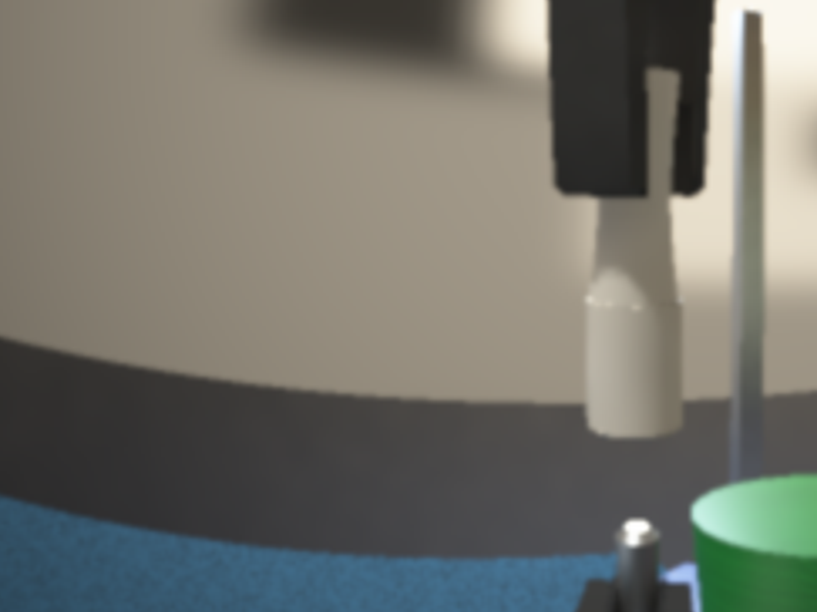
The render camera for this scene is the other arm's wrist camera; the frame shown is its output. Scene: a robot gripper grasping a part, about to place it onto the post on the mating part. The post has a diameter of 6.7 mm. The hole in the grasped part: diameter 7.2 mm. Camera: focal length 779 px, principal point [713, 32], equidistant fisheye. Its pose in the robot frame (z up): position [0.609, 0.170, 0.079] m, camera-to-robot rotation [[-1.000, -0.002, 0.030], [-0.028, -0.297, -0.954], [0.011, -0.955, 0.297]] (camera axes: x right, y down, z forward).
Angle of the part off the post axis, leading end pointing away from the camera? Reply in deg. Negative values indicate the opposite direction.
0
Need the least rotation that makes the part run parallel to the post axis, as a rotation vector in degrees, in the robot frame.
[0, 0, 0]
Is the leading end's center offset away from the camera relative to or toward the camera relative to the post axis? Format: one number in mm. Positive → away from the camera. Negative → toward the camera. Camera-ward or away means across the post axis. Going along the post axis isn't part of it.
0.0
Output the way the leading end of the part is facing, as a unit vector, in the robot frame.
[-0.01, -0.11, -0.99]
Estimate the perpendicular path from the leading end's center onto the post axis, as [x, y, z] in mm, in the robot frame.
[0.0, 0.0, 0.0]
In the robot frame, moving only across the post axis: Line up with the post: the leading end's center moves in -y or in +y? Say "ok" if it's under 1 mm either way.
ok
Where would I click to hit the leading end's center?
[635, 424]
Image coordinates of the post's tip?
[637, 526]
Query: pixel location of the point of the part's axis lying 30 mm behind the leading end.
[634, 231]
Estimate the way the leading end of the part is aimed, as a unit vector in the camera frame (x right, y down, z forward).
[0.00, 0.98, -0.19]
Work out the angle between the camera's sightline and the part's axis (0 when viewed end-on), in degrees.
72 degrees
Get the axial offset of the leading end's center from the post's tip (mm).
17.6 mm
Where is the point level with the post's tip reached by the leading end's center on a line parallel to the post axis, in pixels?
[637, 526]
